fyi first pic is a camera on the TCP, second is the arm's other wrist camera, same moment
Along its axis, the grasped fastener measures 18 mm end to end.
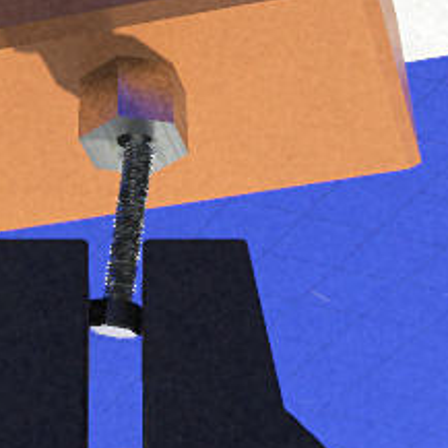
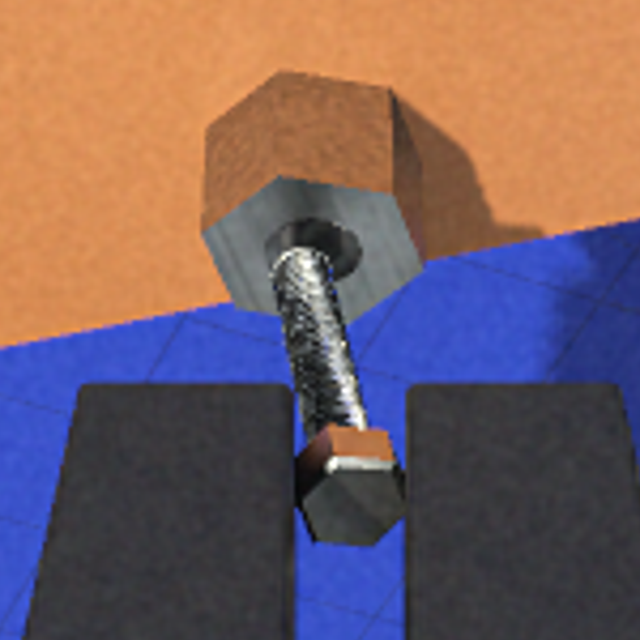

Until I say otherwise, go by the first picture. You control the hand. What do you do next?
Swing the grasped fastener's back end 8.6° right and 13.7° to the near side, pivoting on its tip. Move the grasped fastener 0.6 mm left and 0.8 mm to the far side. Then guide it straight in.
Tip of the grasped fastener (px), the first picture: x=140, y=146
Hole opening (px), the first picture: x=133, y=146
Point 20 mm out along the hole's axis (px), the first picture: x=135, y=336
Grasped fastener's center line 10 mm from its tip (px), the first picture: x=125, y=246
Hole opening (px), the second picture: x=312, y=252
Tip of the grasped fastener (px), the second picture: x=300, y=271
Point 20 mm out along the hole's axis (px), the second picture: x=308, y=597
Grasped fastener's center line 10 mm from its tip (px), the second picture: x=328, y=395
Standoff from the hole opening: 0.5 mm
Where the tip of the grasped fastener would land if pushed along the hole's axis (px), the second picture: x=300, y=263
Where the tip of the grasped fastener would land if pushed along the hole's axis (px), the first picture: x=140, y=141

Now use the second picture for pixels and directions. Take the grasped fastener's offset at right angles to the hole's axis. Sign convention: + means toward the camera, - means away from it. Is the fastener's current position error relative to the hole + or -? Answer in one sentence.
The error is -.

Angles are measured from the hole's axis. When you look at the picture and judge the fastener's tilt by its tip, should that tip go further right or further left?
The tip should go further right.

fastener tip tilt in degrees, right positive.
-8.1

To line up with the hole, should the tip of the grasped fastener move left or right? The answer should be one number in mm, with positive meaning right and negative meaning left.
0.6

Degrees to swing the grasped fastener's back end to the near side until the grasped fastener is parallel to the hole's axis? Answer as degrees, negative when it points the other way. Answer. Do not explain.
-14.0

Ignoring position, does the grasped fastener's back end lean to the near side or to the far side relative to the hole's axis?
Near side
